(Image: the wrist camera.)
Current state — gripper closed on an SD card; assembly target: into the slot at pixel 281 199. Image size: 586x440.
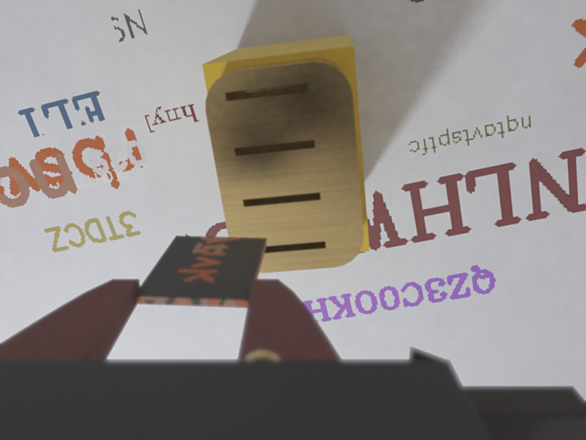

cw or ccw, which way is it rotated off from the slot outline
cw

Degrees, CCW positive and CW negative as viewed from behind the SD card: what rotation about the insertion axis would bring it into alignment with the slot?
7°

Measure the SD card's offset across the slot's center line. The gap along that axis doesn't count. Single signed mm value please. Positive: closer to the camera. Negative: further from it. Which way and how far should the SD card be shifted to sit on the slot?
5

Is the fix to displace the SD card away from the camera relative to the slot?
No

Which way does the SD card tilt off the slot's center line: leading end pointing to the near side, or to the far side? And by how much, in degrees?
1° to the far side
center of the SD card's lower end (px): x=221, y=240
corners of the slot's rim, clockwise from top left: x=242, y=199, x=320, y=192, x=320, y=200, x=243, y=207
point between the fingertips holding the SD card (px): x=196, y=287
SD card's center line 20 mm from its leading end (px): x=204, y=275
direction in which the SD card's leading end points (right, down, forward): [0.07, -0.35, 0.93]
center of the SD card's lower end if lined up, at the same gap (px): x=272, y=237
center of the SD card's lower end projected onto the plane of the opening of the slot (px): x=238, y=202
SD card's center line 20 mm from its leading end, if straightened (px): x=204, y=276
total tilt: 1°
